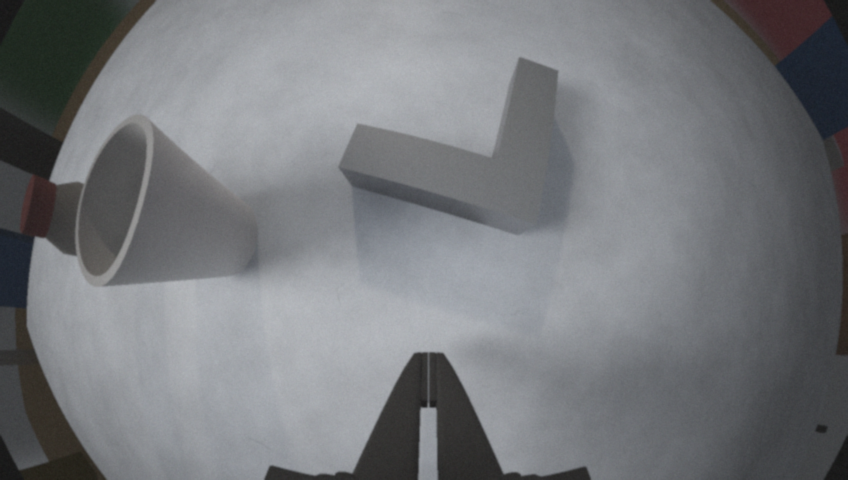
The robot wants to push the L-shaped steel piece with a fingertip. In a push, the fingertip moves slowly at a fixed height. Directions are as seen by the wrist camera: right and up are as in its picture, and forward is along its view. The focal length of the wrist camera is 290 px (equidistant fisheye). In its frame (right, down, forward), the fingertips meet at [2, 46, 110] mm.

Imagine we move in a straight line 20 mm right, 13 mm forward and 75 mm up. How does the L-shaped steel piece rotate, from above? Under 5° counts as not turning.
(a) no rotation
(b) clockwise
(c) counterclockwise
a

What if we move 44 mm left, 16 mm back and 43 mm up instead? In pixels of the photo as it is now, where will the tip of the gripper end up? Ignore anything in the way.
[301, 249]
